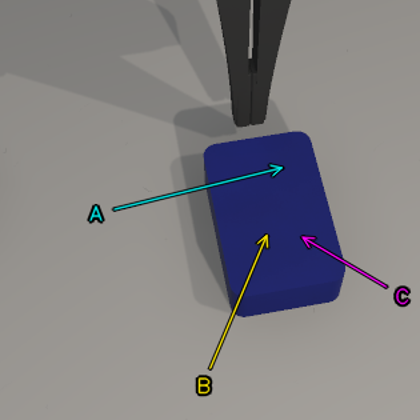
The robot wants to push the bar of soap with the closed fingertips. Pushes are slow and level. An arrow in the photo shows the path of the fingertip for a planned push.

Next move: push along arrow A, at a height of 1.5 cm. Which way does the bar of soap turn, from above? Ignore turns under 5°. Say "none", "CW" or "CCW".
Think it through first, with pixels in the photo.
The push goes from (114, 209) to (281, 167).
In the photo, it goes mostly right.
The center of mass is at (271, 221).
The push's line passes above the center of mass.
Pushing right, above the center of mass, turns it clockwise.
Answer: CW
